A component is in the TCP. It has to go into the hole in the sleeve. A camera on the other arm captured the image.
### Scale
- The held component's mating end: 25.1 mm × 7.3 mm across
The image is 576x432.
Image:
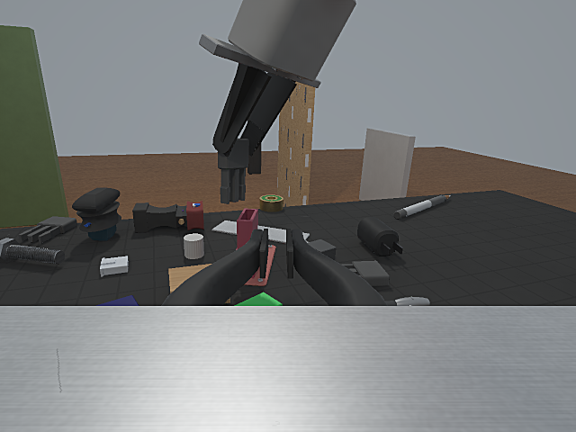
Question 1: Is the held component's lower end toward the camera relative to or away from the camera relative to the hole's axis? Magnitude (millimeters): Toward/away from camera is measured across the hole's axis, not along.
Hard to tell from this view: somewhere between 5 mm toward and 6 mm away. A closer look or another angle would help.

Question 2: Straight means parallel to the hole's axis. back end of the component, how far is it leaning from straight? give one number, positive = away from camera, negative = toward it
+7°

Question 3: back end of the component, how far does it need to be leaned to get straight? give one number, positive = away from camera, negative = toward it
-7°

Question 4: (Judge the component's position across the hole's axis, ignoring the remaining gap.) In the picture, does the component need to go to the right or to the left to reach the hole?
It needs to go to the right.

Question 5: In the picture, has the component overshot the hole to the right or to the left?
It has overshot to the left.

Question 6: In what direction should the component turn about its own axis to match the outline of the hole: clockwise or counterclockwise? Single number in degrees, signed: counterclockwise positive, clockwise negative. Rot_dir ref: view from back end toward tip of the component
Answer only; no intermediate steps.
26

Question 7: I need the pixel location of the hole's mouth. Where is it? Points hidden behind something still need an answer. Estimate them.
[247, 214]

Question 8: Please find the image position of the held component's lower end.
[233, 201]

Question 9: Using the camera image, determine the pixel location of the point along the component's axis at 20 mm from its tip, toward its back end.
[233, 176]

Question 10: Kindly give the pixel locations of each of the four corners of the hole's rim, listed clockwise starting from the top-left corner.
[246, 209], [255, 209], [249, 220], [240, 219]

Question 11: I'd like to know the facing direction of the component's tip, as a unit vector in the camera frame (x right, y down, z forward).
[-0.05, 0.97, 0.23]

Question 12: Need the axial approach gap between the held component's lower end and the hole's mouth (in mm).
10 mm

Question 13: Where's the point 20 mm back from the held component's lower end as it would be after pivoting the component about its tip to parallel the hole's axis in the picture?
[232, 177]

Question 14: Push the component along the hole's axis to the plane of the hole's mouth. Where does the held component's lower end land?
[233, 213]
